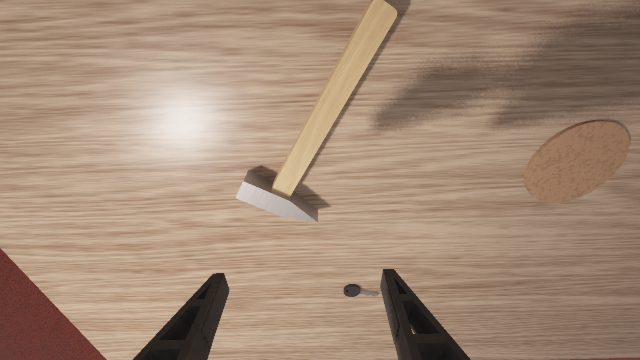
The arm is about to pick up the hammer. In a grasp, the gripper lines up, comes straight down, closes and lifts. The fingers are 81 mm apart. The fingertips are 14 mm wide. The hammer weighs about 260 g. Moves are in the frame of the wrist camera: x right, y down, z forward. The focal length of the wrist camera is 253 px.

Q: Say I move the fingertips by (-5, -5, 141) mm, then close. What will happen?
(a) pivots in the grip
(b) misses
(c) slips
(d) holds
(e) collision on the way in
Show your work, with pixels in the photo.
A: Open fingertips: (270, 224) and (345, 222)
Their height above the table: 9 mm
Way in: clear.
Between the pads: nothing. They close 5 mm to the side of it.
Answer: b
